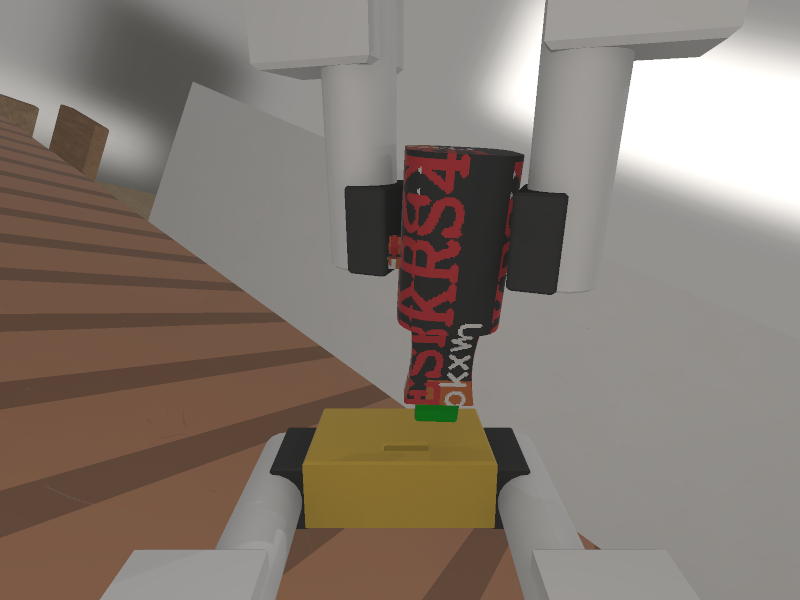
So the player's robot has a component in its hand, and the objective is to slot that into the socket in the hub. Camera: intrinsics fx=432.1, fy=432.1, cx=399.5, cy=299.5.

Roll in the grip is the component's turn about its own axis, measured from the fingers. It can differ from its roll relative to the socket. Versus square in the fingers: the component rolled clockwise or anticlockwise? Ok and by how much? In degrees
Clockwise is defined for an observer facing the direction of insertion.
Anticlockwise, 21.4 deg
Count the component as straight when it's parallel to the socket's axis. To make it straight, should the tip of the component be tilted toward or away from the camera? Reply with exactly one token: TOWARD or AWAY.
TOWARD
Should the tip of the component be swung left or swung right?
It should be swung right.
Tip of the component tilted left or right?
Left
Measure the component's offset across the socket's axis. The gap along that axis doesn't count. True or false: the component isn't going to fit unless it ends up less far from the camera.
True
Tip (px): (435, 418)
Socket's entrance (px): (406, 446)
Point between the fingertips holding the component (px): (453, 271)
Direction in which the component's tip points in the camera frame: [-0.05, 0.92, 0.39]
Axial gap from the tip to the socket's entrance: 6 mm
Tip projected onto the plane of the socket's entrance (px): (435, 443)
